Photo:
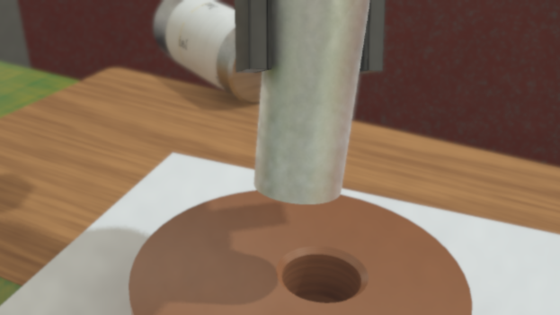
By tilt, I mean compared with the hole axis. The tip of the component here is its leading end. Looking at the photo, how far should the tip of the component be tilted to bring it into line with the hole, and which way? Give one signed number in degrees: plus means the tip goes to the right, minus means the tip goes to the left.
2°
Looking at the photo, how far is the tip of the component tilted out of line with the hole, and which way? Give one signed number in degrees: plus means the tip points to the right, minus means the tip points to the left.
-2°
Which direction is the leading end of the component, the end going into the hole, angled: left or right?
left
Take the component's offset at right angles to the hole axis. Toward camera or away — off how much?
1.4 mm toward the camera.
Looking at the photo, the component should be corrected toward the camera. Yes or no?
No
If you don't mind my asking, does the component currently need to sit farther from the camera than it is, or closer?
farther
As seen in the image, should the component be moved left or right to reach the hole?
Right
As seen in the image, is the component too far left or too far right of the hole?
Too far left
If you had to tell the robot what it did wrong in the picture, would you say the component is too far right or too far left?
I'd say it's too far left.
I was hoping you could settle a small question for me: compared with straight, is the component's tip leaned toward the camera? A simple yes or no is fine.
Yes
